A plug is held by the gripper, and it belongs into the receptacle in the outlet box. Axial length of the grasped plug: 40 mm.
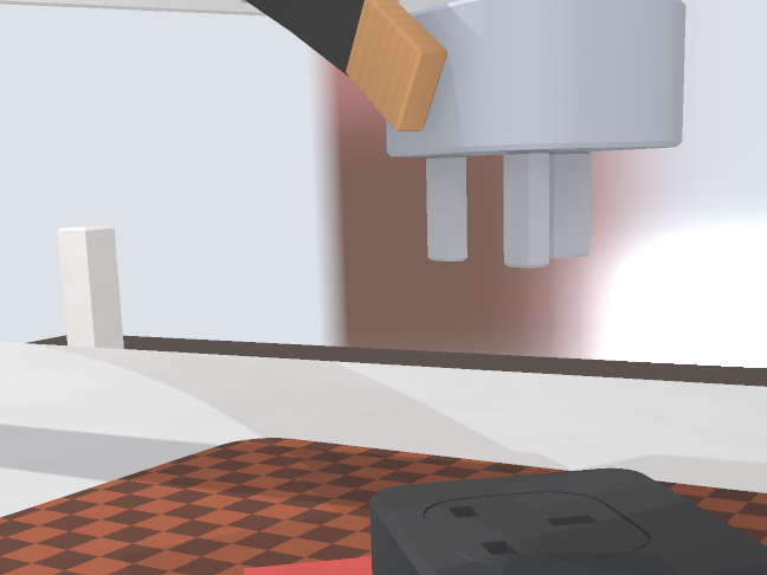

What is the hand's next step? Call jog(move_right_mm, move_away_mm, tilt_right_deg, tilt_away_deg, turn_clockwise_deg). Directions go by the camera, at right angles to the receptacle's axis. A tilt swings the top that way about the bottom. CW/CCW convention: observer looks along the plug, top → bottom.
jog(0.0, 0.0, 0, 0, 20)
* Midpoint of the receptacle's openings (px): [531, 524]
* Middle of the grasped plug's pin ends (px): [530, 259]
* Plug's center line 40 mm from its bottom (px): [530, 12]
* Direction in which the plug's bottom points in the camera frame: [0.03, 0.98, 0.21]
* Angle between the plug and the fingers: 57 deg
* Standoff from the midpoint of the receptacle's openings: 46.9 mm
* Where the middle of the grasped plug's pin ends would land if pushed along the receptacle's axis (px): [531, 524]
